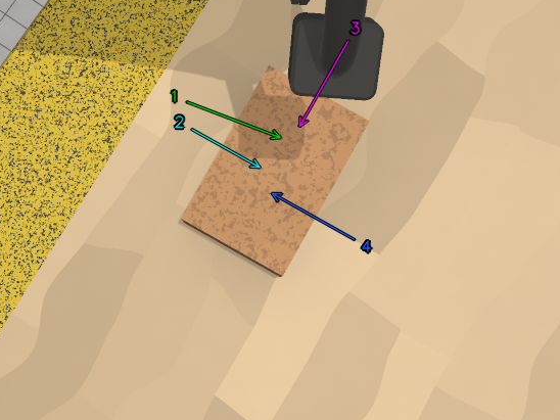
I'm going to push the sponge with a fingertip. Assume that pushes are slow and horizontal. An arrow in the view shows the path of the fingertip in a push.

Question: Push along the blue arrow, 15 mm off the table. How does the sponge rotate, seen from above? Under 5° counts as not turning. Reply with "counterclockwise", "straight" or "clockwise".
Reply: clockwise
